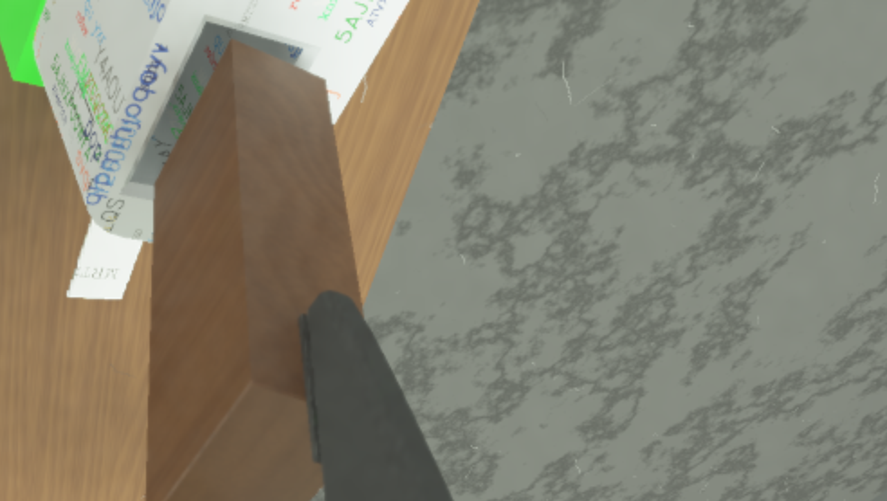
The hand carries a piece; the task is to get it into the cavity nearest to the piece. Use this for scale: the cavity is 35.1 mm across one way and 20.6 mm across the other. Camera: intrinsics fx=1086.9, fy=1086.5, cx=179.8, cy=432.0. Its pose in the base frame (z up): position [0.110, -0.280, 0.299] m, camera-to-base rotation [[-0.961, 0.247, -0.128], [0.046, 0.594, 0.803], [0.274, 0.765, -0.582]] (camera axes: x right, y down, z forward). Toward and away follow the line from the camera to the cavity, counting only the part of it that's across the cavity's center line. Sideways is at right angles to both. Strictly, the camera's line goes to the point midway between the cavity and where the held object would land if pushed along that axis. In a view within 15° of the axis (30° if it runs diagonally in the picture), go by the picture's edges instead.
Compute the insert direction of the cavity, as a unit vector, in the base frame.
[0.00, 0.00, -1.00]
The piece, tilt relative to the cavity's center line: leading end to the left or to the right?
Right
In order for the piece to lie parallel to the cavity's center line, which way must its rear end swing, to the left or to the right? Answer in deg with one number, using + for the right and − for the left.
13.1
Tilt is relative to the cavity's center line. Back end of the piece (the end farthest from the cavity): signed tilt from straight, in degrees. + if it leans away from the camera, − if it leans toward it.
-9.9°
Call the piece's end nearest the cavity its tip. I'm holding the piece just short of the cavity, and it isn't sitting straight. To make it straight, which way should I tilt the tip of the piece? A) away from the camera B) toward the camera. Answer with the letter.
B
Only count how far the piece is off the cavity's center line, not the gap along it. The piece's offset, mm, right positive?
2.4 mm
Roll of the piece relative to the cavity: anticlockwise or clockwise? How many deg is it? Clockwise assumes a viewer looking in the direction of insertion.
0.0 degrees
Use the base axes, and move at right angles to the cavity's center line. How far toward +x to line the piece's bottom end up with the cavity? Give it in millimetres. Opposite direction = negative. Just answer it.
2.3
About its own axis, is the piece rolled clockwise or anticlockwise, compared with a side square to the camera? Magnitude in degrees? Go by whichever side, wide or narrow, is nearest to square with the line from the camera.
29.6 degrees clockwise
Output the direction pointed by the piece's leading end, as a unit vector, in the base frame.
[-0.27, 0.08, -0.96]
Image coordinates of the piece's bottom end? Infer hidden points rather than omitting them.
(236, 132)
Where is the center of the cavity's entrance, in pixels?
(217, 123)
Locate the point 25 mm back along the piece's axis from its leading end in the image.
(241, 217)
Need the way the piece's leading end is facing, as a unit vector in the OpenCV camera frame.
[0.00, -0.75, 0.66]
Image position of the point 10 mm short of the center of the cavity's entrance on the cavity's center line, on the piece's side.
(233, 156)
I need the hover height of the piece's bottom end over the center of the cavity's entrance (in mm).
4.6
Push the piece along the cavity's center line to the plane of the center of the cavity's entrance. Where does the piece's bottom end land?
(228, 117)
